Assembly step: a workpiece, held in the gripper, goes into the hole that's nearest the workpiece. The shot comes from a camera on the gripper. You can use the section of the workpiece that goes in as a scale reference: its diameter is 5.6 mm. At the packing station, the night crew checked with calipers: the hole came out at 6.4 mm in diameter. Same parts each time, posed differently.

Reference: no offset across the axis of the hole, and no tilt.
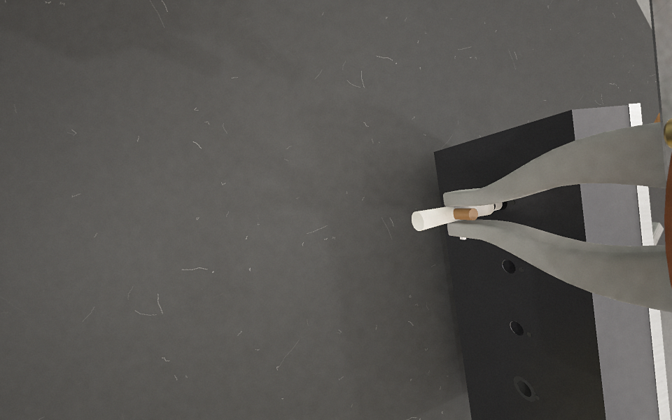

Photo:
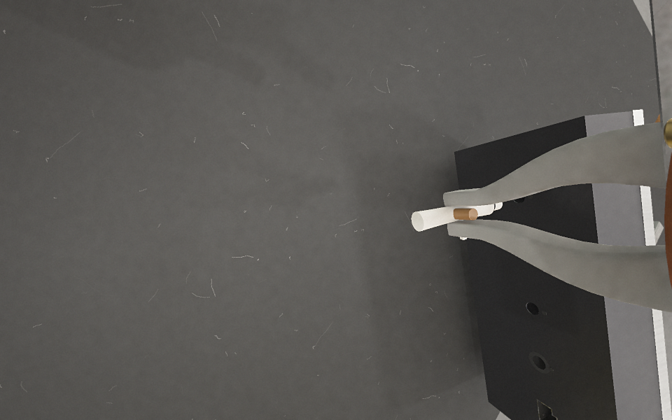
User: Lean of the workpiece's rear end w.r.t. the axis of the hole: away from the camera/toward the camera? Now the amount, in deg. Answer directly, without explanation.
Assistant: 0°

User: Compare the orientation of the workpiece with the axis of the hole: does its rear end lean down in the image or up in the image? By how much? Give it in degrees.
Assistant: 0°

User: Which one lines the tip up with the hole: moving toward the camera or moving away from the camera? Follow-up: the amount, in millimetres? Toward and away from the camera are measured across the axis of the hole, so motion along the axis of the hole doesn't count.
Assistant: Away, 9 mm
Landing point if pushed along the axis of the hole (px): (536, 194)

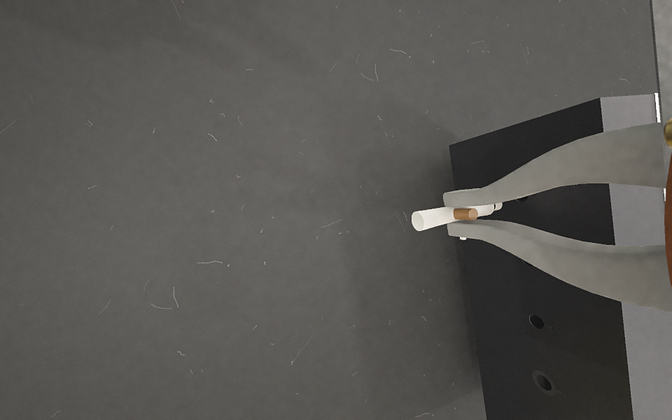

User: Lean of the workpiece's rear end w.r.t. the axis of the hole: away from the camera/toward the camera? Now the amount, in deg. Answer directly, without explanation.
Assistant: 0°

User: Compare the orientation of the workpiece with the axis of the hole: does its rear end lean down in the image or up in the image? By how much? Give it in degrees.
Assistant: 0°

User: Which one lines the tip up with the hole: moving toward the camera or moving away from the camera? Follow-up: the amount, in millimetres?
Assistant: Toward, 4 mm
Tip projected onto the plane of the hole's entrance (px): (513, 200)

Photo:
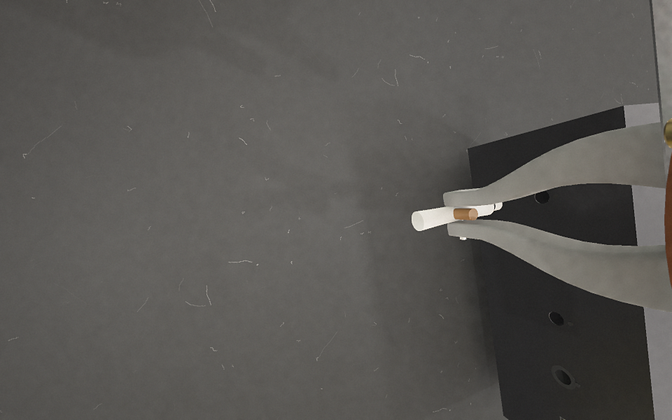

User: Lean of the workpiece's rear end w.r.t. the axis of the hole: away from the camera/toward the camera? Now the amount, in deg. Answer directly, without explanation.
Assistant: 0°

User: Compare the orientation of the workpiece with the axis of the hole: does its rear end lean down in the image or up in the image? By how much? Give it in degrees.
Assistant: 0°

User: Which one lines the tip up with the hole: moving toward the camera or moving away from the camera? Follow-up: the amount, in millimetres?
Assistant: Toward, 3 mm
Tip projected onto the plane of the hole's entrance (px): (534, 195)
